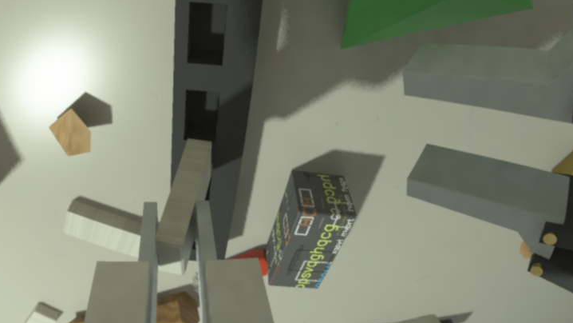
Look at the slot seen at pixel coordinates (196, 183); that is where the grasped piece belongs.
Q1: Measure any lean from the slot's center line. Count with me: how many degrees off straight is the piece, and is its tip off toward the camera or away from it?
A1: 9 degrees, toward the camera.
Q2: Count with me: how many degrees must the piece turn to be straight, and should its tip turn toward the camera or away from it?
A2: 9 degrees, away from the camera.
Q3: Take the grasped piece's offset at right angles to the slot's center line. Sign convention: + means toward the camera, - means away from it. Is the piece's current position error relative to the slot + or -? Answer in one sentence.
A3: The error is +.
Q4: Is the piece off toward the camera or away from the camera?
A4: toward the camera
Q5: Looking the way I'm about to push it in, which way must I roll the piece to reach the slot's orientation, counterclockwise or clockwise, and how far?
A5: Clockwise, 3°.
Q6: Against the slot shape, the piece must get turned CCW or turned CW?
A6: CW
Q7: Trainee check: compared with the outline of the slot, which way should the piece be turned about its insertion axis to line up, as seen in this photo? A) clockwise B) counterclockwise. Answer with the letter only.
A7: A
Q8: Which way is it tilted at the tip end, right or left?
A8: right
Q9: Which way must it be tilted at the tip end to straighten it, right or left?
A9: left
